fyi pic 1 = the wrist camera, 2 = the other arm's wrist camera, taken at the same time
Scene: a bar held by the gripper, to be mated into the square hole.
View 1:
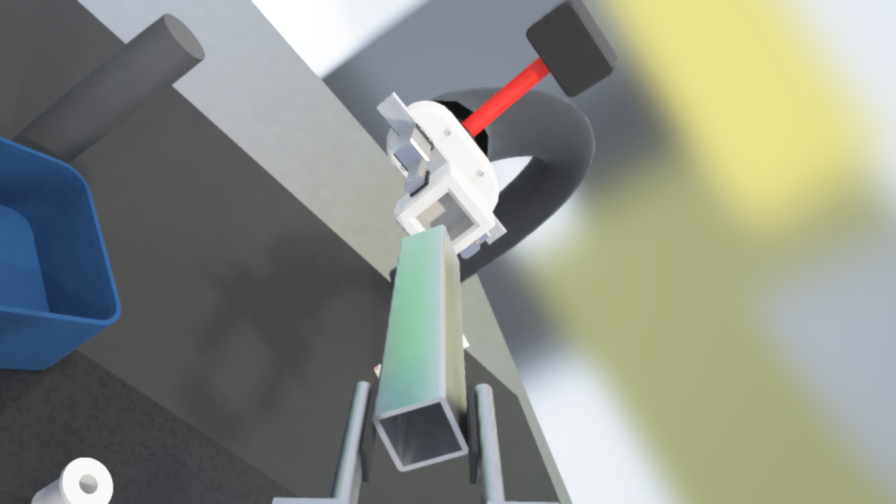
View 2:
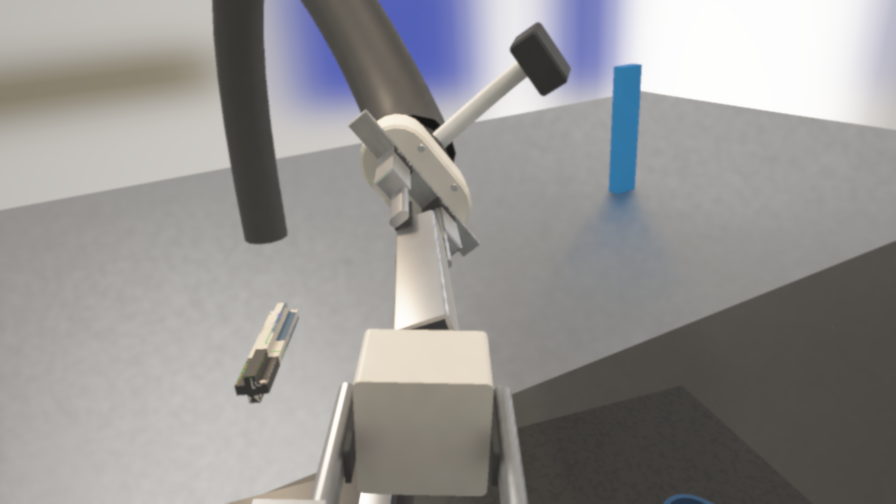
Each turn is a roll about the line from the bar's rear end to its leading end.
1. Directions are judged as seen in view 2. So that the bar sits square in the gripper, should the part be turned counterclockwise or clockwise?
counterclockwise
